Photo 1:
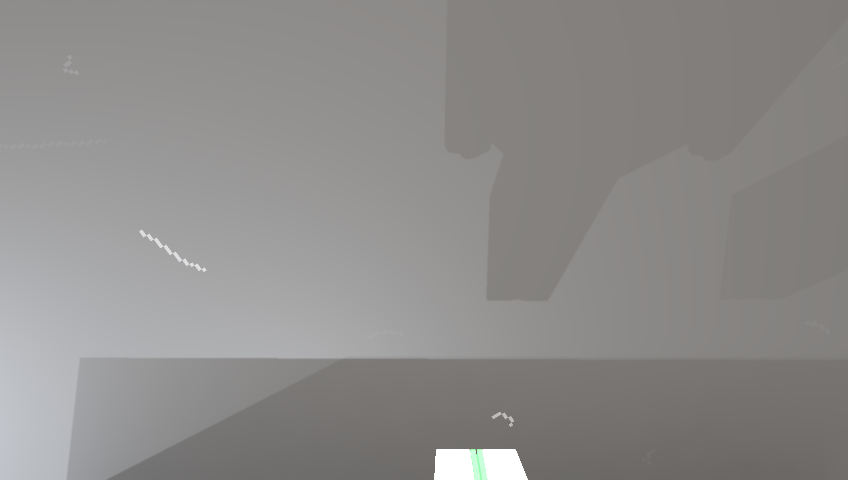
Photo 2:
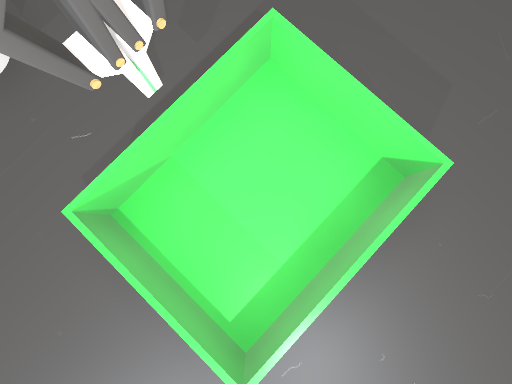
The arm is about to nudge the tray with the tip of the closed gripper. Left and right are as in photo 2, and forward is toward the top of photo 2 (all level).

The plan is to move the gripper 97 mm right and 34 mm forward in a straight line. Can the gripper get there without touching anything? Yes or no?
No
